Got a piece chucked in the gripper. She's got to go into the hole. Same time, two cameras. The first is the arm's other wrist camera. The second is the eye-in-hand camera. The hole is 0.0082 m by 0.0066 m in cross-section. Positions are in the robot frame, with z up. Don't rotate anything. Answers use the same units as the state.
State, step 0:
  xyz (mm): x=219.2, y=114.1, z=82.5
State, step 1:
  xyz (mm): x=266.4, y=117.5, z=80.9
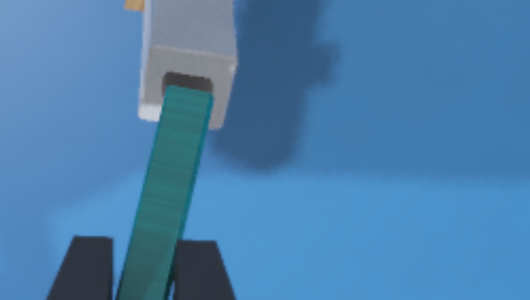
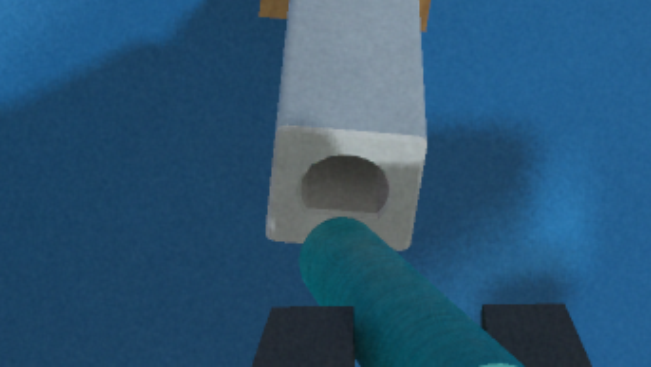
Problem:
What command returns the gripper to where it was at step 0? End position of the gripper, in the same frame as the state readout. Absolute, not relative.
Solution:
x=219.2, y=114.1, z=82.5
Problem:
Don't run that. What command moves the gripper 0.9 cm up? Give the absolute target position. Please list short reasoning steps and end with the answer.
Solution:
Now at x=266.4, y=117.5, z=80.9
Move by x=0.0, y=0.0, z=9.0
x: 266.4 + 0.0 = 266.4
y: 117.5 + 0.0 = 117.5
z: 80.9 + 9.0 = 89.9
Answer: x=266.4, y=117.5, z=89.9
